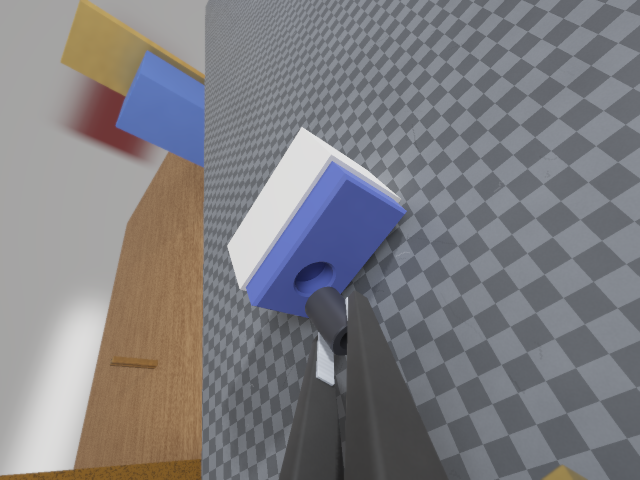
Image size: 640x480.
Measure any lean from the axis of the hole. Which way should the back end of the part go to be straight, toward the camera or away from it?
Away from the camera, by 4°.
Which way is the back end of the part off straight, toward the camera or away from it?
Toward the camera, by 4°.
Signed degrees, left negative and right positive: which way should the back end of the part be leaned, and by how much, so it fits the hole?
-8°
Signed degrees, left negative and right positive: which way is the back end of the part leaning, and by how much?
+8°
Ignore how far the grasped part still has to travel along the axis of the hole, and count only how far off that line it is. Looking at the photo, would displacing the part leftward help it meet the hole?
No
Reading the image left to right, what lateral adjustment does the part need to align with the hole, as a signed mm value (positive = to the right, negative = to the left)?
+2.4 mm
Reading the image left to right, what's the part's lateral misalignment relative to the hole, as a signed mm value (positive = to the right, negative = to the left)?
-2.4 mm
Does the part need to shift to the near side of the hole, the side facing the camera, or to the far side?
near
